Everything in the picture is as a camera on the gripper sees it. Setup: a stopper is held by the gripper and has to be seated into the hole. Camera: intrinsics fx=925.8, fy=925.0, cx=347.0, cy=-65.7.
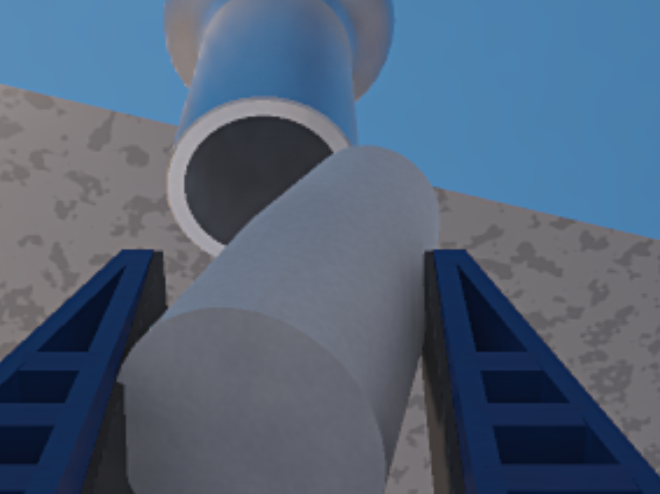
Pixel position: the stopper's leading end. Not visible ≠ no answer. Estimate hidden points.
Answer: (371, 211)
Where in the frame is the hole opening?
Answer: (263, 186)
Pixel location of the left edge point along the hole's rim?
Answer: (184, 187)
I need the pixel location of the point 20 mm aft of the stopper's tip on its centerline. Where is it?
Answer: (328, 290)
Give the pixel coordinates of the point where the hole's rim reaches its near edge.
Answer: (262, 115)
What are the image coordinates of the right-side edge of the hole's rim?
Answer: (343, 186)
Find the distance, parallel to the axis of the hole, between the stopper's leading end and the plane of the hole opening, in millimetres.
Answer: 14 mm
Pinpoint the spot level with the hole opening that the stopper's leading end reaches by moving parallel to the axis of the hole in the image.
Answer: (365, 153)
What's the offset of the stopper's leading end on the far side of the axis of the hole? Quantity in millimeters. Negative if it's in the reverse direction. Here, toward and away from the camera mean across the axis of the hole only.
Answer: -5
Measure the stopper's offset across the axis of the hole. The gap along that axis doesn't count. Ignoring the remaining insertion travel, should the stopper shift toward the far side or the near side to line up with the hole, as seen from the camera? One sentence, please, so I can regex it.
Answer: It should shift toward the far side.
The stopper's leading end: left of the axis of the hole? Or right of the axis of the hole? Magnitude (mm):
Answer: 15 mm right
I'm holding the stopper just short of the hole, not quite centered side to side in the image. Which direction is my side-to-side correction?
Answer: Leftward.
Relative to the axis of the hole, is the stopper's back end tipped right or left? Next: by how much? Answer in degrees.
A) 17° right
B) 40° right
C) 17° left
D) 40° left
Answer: C
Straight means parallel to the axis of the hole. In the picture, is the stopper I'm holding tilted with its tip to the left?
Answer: No
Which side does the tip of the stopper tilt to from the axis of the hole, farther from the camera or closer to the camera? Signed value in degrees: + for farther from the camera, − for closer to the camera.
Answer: 8
